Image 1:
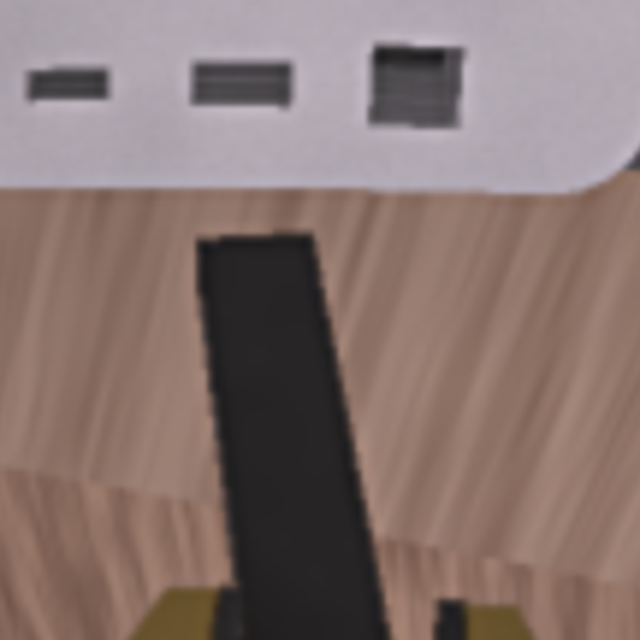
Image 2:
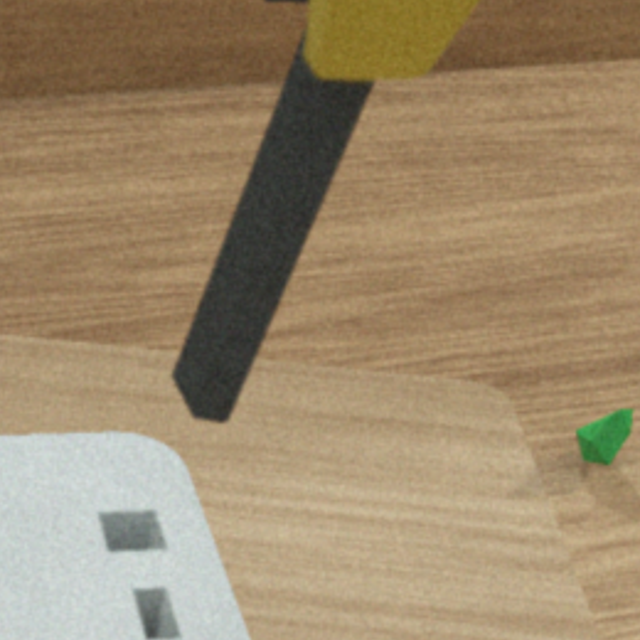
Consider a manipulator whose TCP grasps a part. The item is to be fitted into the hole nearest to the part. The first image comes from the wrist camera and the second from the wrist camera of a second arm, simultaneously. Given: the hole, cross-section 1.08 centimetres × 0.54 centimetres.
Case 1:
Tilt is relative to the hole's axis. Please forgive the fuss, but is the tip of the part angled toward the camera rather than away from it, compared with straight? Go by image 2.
Yes
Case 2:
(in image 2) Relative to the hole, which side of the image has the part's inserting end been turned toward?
Left
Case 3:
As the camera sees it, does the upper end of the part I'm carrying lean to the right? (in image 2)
Yes
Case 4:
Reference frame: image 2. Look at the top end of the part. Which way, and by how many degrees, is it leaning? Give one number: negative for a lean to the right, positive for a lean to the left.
-10°
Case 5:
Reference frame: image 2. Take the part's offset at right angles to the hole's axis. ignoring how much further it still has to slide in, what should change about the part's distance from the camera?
make it closer
